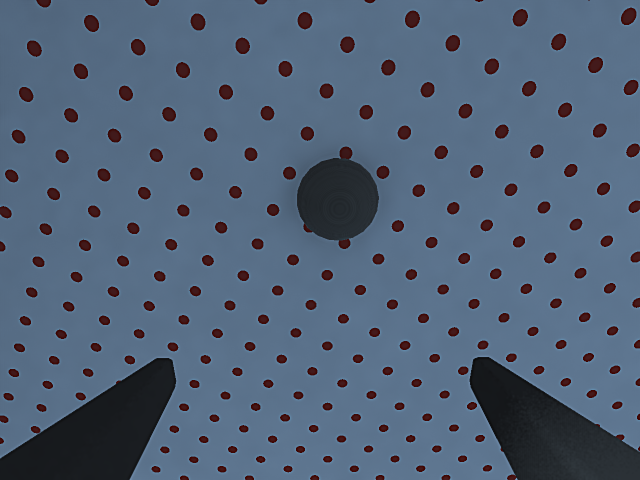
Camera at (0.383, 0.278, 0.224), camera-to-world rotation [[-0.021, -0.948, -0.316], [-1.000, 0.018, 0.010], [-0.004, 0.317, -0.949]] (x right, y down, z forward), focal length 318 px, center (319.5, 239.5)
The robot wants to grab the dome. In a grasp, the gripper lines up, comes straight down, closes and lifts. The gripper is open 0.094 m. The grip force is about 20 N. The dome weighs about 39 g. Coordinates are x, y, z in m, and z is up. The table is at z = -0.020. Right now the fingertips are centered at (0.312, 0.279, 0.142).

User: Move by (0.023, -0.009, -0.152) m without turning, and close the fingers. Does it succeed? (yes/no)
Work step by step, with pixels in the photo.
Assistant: Open fingertips: (270, 202) and (396, 201)
Their height above the table: 0.009 m
Way in: clear.
The fingers overlap it by 0.022 m from their tips.
Width at the pads: 0.060 m
Once gripped, the pads press on it about 20° from head-on.
Weight: about 39 g
Center of mass: (338, 203), 0.000 m horizontally from the middle of where it's gripped
The pads can hold that.
Answer: yes

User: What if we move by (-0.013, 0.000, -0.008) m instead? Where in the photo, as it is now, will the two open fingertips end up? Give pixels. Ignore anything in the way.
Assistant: (190, 384) and (456, 383)

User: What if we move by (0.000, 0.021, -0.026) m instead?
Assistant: (151, 324) and (388, 324)

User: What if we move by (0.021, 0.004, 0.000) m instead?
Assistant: (147, 312) and (465, 311)
